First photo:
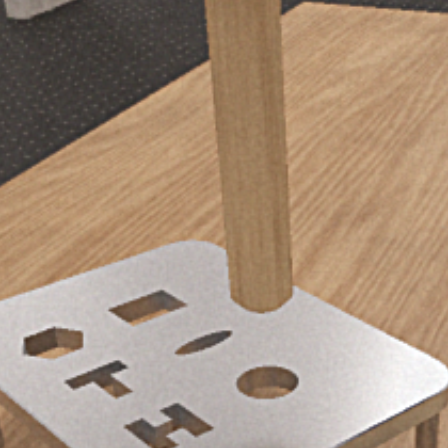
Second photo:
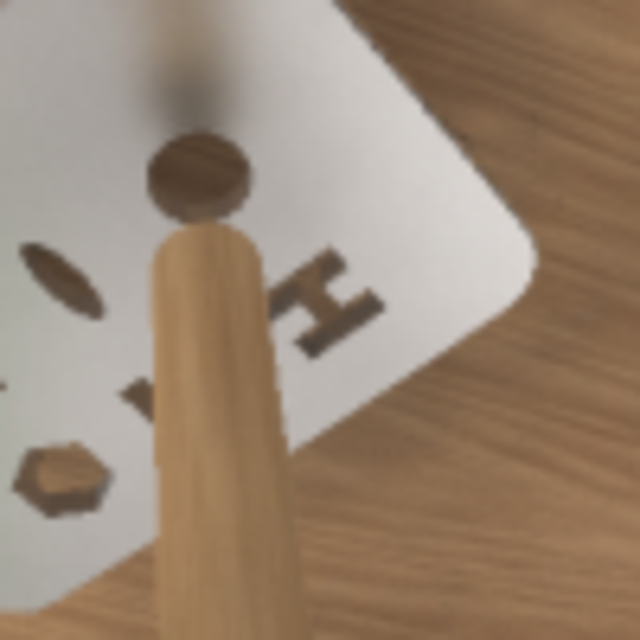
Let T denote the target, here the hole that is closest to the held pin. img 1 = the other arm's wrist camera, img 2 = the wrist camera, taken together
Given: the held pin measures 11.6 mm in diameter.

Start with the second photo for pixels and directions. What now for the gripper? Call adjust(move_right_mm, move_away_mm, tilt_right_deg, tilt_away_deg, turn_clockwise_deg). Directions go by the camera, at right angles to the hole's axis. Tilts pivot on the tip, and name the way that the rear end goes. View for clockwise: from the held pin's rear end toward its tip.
adjust(0.0, 0.0, 0, 0, 0)
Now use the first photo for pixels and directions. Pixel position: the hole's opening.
x=267, y=382
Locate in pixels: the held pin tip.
x=262, y=303
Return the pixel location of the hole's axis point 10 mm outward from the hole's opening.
x=264, y=337
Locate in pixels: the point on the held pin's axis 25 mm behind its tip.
x=253, y=172
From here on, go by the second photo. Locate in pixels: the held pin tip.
x=205, y=259
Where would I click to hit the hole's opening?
x=199, y=179
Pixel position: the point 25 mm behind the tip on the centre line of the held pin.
x=217, y=406
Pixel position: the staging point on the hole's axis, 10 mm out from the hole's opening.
x=203, y=224
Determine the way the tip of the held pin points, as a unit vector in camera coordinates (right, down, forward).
[0.00, -0.49, 0.87]
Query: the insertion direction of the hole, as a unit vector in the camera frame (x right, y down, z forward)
[0.00, -0.49, 0.87]
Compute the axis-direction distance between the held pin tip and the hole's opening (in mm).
17.2
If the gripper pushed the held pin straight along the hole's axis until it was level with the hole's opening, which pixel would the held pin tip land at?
x=199, y=179
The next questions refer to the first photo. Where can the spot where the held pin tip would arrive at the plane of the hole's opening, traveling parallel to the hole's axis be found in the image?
x=267, y=382
